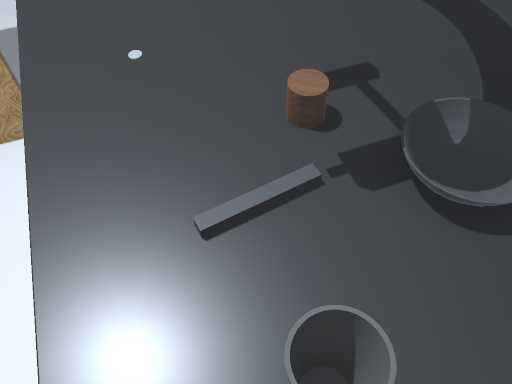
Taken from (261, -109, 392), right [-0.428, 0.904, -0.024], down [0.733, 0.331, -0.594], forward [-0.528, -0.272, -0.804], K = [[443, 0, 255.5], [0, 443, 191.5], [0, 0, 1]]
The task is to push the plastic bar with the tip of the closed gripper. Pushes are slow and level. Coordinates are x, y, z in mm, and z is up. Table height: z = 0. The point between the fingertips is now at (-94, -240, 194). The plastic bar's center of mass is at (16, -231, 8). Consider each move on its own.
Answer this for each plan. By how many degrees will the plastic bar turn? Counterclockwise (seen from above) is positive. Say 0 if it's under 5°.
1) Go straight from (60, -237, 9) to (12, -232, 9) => -9
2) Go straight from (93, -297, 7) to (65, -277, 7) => 0
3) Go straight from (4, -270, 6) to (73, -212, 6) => 43
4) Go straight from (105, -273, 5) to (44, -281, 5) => -20
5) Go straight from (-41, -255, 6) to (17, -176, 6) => -44
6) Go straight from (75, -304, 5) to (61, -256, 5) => 17
